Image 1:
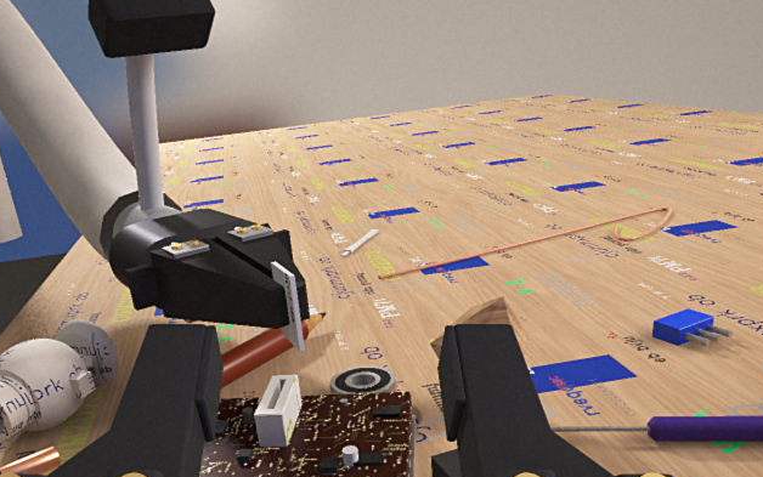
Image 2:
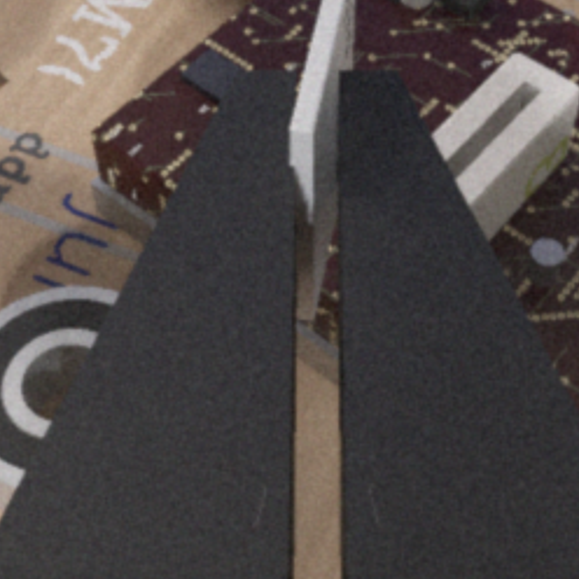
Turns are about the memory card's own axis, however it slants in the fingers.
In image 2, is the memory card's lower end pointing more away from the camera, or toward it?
Away

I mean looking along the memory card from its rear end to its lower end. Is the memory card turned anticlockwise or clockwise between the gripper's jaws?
Clockwise
